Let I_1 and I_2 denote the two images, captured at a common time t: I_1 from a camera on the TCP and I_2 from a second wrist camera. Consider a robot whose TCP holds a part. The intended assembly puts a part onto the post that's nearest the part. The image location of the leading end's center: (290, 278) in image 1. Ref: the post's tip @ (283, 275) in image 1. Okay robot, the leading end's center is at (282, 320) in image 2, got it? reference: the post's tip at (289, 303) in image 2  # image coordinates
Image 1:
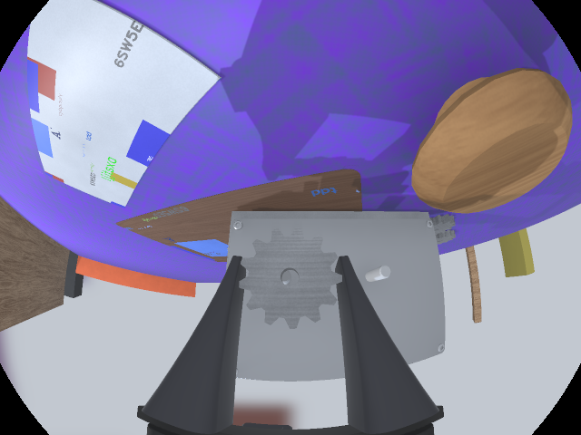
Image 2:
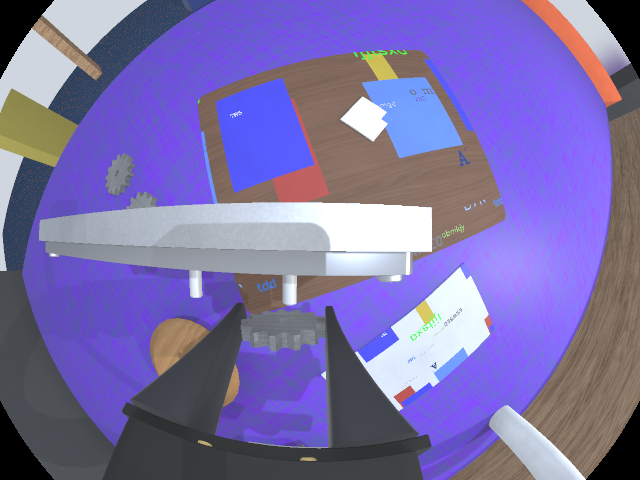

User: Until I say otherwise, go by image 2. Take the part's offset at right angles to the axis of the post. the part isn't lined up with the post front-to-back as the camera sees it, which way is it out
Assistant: forward, toward the camera
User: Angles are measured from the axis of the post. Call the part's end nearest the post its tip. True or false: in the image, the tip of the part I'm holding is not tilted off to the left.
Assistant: False
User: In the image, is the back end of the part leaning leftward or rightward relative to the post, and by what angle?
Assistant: Rightward, 2°
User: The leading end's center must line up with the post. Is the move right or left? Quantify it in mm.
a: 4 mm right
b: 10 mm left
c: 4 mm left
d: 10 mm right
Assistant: a
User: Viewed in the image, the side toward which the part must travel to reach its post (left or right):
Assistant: Right
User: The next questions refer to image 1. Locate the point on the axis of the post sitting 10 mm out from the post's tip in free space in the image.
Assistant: (282, 273)
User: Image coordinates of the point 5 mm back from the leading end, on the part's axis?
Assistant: (290, 277)
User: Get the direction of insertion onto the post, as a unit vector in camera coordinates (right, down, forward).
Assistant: [0.00, 0.38, 0.92]
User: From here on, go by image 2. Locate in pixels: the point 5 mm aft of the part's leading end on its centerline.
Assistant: (283, 328)
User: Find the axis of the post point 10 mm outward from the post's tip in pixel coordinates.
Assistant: (289, 320)
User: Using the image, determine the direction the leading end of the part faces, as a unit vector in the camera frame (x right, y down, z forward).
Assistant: [-0.02, -1.00, 0.05]
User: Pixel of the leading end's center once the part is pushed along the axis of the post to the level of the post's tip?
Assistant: (282, 304)
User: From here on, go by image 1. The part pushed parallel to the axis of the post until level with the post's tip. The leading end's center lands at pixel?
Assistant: (290, 279)
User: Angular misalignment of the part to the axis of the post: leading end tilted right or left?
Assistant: Right
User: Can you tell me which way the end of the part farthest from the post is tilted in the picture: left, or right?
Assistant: Left
